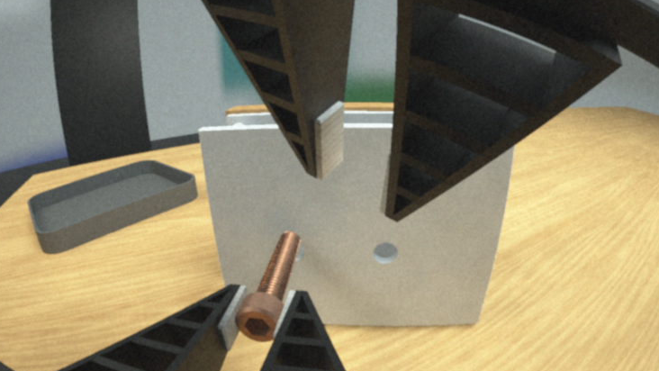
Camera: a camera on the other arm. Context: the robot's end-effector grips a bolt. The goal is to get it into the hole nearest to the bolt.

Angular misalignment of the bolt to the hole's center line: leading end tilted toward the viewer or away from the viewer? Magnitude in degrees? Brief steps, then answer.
Leading end at (290, 240)
30 mm back along its center line: (270, 292)
If it were straight, that would be at (270, 292)
The difference has a component of 0.0 px toward the viewer
At about 2.63 px/mm, that's 0.0 / 2.63 = 0.0 mm
Its tail end leans asin(0.0 / 30) = 0° that way
Answer: 0 deg

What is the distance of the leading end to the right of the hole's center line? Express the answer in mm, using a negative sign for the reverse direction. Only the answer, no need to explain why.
-2.1

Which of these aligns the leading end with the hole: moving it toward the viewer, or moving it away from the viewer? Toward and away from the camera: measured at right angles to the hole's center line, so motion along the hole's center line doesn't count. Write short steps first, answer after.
Leading end at (290, 240), hole at (292, 250)
Gap along the axis ≈ 1.4 mm
Pushed straight in, it lands at (291, 238)
Its miss has a component of 10.9 px toward the viewer
Scale that way ≈ 2.32 px/mm
Offset = 10.9 / 2.32 = 4.7 mm
Answer: away
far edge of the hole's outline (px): (289, 260)
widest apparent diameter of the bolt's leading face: 22 px
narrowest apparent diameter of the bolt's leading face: 18 px
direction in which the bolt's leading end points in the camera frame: [0.12, -0.36, 0.93]
